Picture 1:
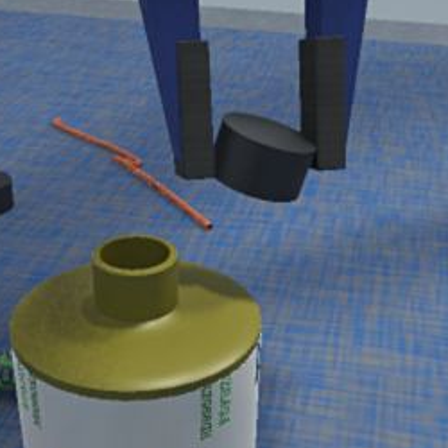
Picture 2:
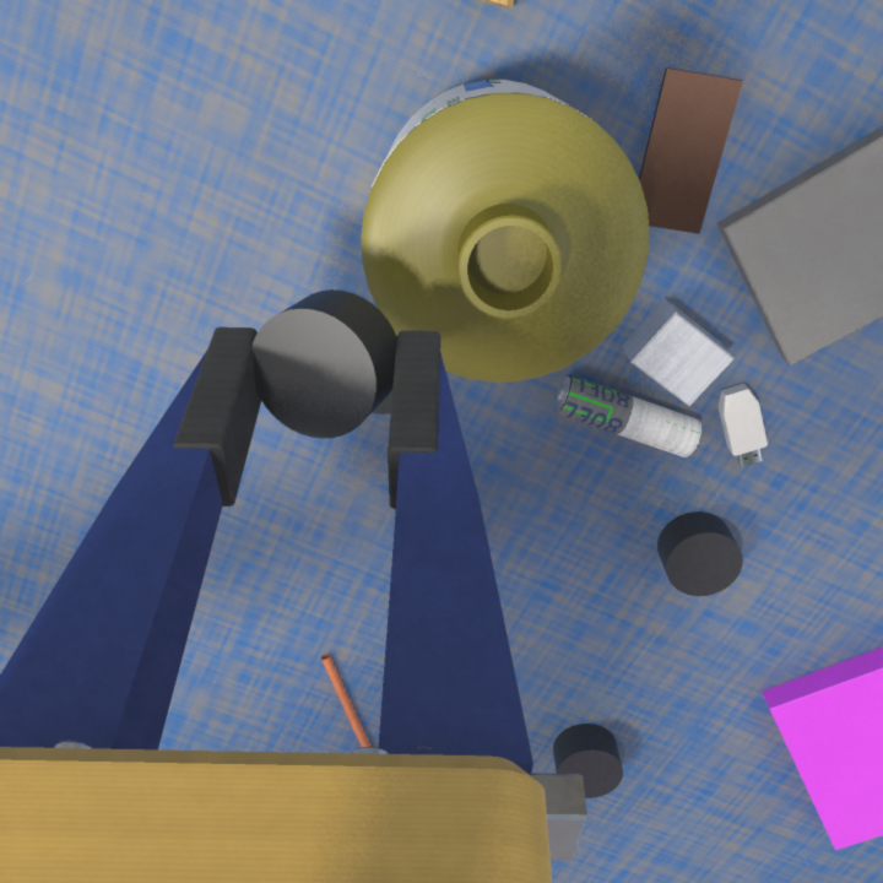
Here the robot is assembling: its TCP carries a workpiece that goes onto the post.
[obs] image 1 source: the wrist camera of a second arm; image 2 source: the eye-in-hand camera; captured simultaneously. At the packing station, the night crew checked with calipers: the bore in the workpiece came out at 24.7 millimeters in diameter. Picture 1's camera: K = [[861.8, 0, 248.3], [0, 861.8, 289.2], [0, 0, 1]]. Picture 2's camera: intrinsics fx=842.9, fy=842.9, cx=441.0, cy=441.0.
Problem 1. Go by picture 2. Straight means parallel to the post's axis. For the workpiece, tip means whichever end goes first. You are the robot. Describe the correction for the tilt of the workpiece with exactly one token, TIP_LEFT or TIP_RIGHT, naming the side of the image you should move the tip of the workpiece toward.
TIP_LEFT
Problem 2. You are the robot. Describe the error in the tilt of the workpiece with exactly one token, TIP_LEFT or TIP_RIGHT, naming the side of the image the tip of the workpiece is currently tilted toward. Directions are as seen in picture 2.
TIP_RIGHT
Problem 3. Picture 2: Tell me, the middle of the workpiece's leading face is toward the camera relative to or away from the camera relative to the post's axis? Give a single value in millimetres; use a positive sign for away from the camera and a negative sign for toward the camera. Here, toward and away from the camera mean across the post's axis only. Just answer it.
19
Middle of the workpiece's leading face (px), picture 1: (253,181)
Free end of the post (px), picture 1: (134,252)
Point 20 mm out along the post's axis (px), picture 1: (132,185)
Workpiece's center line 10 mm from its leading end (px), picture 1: (263,149)
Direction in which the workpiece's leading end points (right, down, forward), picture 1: [-0.31, 0.85, 0.42]
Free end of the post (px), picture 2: (510,269)
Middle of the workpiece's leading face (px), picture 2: (341,352)
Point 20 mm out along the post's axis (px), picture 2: (516,293)
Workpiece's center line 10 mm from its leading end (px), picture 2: (322,366)
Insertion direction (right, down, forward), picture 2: [0.01, -0.43, 0.90]
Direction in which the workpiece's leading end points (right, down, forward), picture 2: [0.29, -0.41, 0.87]
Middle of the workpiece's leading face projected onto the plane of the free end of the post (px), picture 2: (347,335)
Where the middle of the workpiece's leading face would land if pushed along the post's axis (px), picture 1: (251,217)
